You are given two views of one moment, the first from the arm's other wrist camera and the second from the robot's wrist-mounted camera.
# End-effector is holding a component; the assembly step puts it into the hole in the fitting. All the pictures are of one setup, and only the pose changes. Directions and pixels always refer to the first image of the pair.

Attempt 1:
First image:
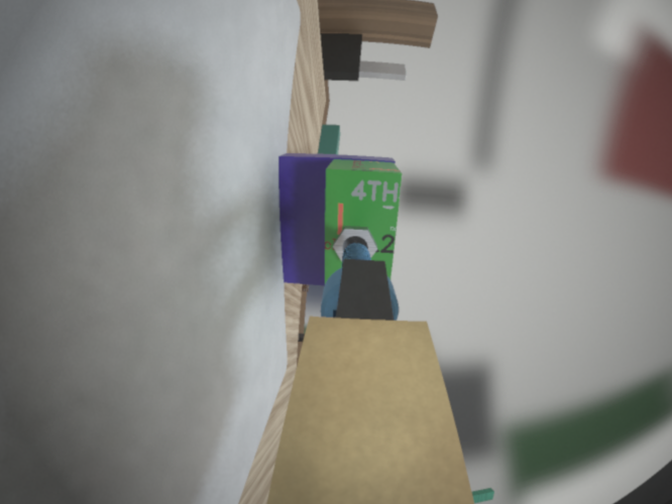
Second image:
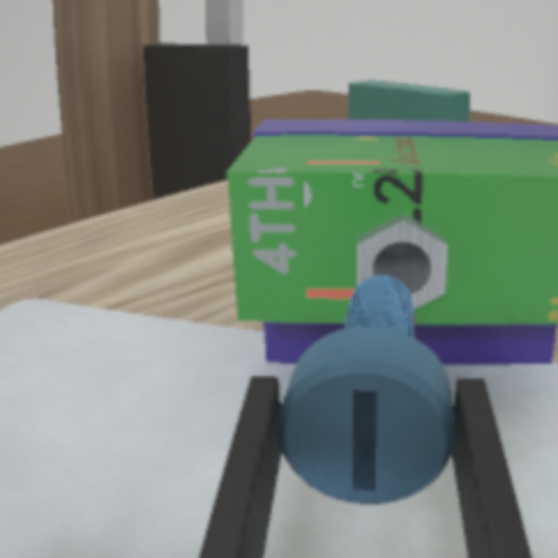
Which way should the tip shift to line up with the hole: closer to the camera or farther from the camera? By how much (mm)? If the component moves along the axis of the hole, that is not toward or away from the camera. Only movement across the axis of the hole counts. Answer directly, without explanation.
Farther, 6.0 mm

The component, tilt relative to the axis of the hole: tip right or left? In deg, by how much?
Left, 2.6°

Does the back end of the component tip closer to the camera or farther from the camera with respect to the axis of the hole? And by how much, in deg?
Closer, 3.6°

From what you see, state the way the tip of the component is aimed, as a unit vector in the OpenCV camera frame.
[-0.05, -0.30, 0.95]

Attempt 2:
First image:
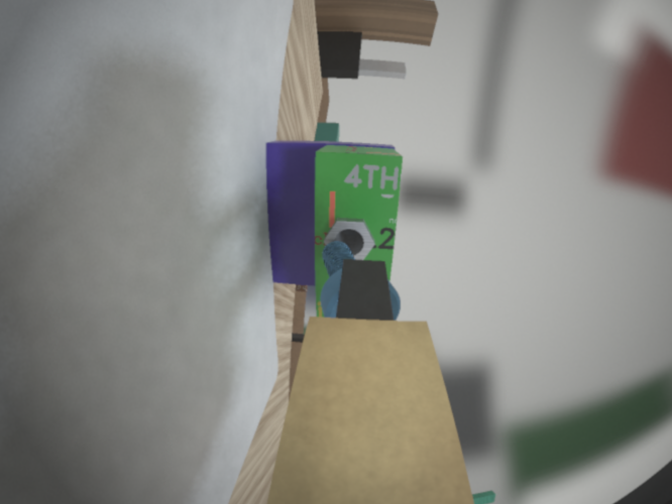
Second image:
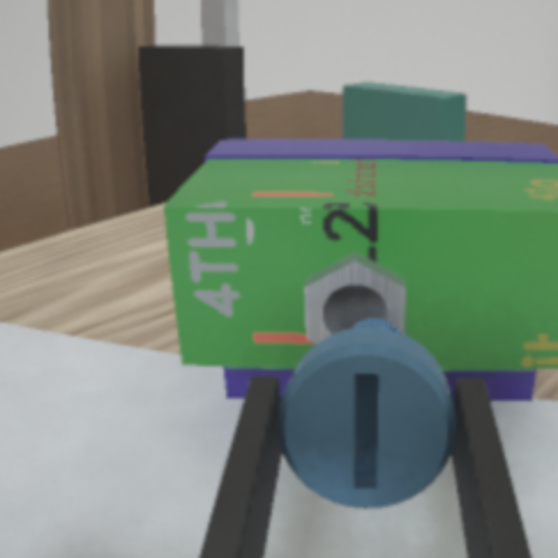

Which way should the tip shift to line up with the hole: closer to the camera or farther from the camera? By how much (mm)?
Closer, 5.8 mm

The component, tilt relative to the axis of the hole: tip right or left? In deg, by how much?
Left, 15.4°

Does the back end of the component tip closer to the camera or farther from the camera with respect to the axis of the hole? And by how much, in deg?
Closer, 3.8°

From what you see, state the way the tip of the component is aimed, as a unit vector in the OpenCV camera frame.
[-0.27, -0.33, 0.90]

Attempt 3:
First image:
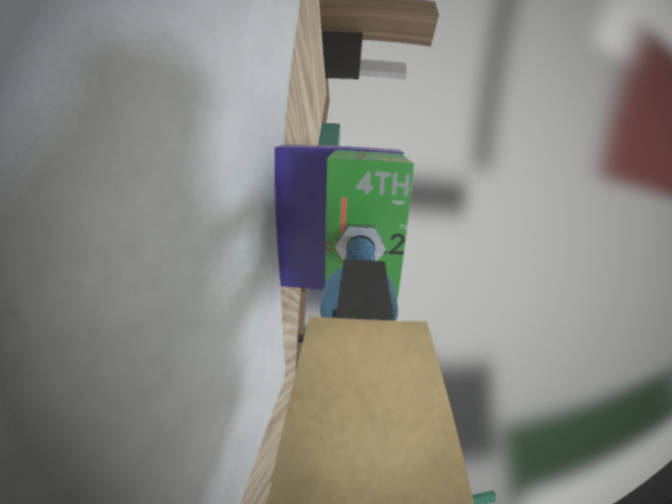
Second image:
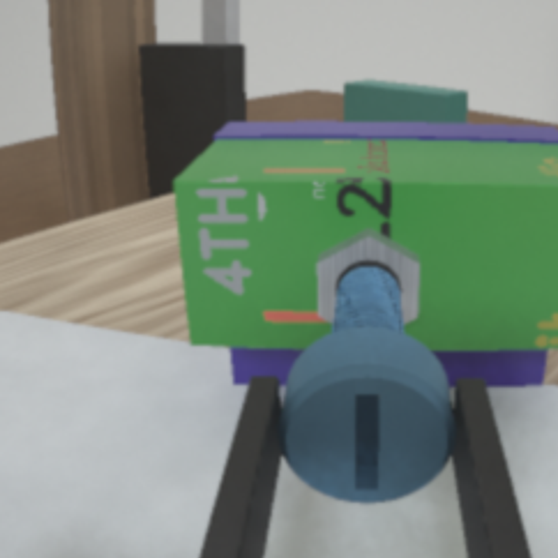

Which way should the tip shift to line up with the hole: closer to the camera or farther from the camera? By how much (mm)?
0.0 mm

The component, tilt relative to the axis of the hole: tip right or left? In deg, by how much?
0.0°

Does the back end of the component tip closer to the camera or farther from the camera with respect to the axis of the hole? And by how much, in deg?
0.0°

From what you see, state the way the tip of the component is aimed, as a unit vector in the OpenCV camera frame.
[0.00, -0.36, 0.93]
